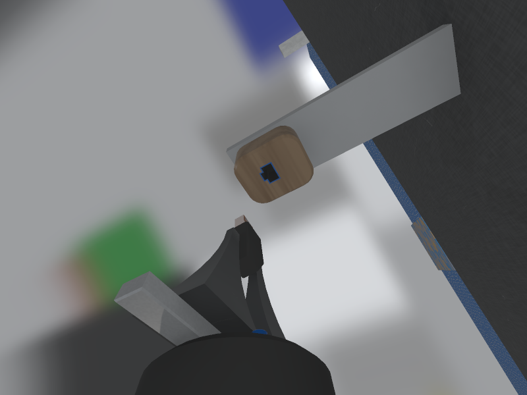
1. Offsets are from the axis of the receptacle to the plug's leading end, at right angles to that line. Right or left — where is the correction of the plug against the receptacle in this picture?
Right
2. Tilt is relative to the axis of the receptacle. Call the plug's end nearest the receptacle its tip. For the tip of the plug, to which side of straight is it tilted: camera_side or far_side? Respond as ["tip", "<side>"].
["tip", "far_side"]
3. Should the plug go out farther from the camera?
No
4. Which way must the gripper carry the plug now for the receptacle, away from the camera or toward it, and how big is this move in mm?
Toward the camera, 30.0 mm.
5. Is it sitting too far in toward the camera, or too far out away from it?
Too far out away from it
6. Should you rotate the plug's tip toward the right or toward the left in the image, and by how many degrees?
Toward the right, 3°
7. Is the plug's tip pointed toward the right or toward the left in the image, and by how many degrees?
Toward the left, 3°
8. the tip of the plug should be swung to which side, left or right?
right
